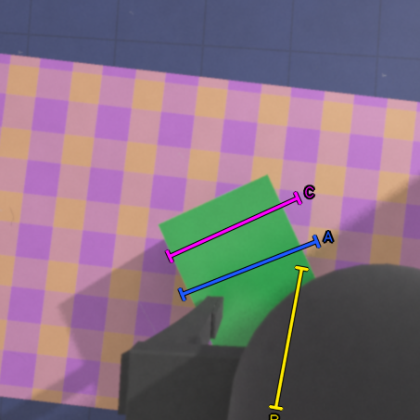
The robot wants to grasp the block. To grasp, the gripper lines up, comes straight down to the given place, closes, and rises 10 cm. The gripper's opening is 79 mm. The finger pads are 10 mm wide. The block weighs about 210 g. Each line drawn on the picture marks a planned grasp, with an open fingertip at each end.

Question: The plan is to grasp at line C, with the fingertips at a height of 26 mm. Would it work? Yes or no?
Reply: Yes
